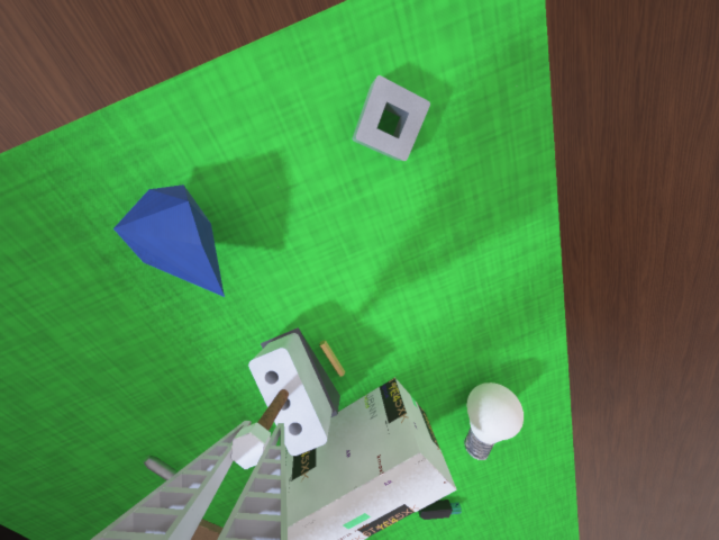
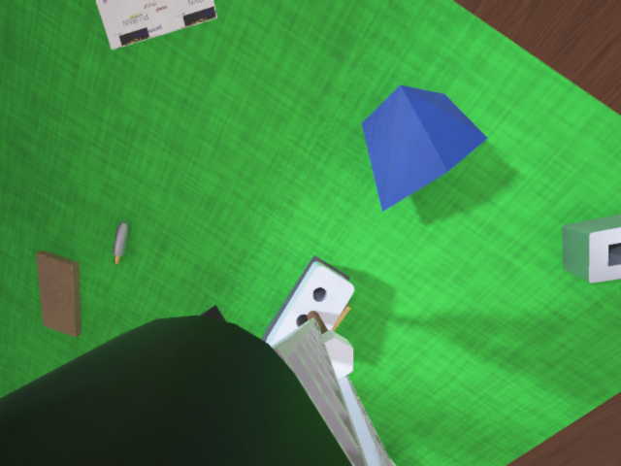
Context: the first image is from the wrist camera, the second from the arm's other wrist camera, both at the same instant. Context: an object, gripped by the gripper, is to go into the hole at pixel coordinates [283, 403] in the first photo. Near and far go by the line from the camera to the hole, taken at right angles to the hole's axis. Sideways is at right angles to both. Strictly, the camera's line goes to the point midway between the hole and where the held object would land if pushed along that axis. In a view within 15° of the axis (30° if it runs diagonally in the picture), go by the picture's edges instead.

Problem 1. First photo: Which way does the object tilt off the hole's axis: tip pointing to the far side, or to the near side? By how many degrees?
5 degrees to the far side

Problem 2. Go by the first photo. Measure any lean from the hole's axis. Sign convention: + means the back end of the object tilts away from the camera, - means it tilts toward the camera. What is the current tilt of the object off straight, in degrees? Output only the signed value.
-5

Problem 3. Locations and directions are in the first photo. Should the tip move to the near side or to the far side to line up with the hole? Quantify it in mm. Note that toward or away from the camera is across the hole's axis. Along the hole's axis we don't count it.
6.8 mm to the far side

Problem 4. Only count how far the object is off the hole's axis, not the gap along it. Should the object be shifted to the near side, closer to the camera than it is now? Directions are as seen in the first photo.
No

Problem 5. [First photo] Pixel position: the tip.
[283, 394]

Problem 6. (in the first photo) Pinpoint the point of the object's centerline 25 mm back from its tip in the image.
[272, 411]

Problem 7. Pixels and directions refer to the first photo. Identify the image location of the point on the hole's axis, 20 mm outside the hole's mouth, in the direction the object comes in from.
[275, 420]

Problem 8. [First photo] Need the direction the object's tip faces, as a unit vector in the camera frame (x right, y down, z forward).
[0.00, 0.02, 1.00]

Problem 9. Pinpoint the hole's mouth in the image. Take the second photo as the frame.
[303, 321]

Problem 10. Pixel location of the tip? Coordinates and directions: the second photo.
[313, 316]

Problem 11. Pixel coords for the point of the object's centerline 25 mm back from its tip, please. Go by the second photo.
[319, 328]

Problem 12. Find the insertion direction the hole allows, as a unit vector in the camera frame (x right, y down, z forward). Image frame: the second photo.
[-0.05, 0.02, 1.00]

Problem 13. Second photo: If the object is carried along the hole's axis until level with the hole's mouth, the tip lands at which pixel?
[313, 315]

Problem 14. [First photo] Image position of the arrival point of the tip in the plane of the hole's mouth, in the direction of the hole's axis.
[283, 393]

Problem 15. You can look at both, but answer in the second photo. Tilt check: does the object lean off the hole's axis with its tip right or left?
Left

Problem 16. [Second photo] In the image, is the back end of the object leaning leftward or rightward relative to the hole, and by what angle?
Rightward, 5°
